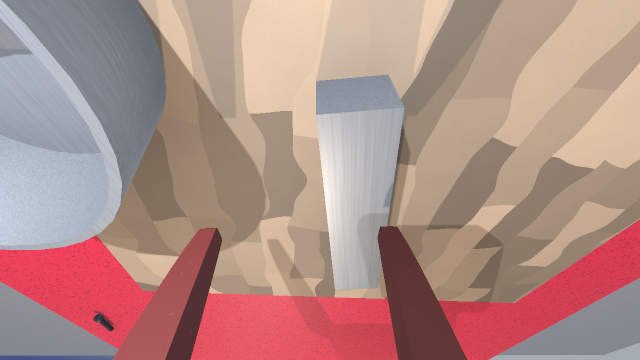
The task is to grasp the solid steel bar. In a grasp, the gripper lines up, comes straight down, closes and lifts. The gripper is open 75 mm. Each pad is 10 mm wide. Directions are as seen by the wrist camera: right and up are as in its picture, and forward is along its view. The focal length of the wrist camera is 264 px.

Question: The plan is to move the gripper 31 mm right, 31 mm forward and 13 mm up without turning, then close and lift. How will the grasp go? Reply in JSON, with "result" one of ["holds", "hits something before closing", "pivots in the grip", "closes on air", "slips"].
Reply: {"result": "holds"}

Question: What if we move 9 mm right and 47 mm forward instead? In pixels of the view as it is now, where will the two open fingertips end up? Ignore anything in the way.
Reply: (261, 218) and (376, 217)

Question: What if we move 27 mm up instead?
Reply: (219, 175) and (378, 173)
